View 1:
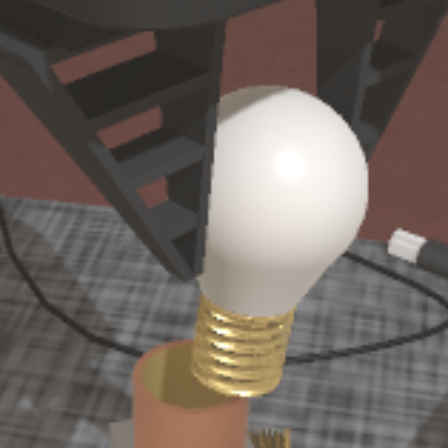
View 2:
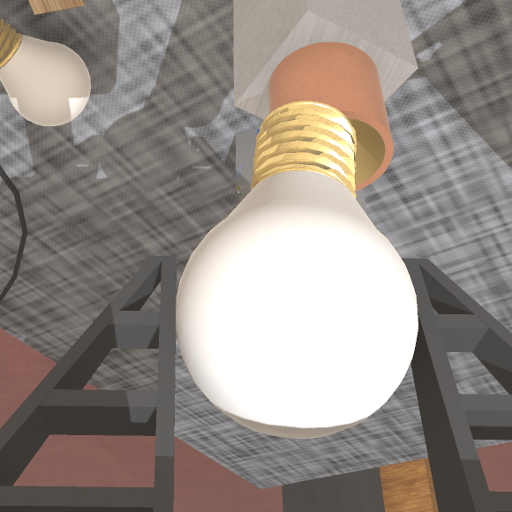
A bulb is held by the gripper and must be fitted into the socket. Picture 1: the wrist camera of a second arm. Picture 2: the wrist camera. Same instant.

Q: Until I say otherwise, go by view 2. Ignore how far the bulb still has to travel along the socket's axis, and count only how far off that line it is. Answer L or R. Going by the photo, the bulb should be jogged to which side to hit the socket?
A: R
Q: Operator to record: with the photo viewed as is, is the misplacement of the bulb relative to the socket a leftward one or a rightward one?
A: Leftward
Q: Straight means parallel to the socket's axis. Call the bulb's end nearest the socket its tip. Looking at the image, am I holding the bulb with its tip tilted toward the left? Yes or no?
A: No
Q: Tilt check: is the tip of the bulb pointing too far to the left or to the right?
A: right
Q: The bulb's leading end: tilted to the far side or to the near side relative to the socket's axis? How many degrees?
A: 2 degrees to the far side
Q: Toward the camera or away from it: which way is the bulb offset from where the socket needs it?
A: Toward
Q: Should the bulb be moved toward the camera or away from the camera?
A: away from the camera
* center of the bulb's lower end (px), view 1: (235, 372)
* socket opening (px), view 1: (192, 375)
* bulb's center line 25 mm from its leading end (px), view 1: (256, 250)
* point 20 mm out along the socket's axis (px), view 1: (195, 282)
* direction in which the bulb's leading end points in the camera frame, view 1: [-0.14, 0.79, 0.60]
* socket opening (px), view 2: (331, 156)
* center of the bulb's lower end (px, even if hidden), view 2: (306, 136)
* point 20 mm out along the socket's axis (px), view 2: (343, 244)
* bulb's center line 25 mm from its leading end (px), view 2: (298, 248)
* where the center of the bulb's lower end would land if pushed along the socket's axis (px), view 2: (305, 132)
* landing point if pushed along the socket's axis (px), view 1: (235, 377)
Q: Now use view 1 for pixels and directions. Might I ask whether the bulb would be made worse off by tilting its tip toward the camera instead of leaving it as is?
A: Yes
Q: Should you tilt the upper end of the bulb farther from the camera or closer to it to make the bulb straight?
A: closer
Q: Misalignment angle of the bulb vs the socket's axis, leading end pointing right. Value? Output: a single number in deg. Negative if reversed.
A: -5
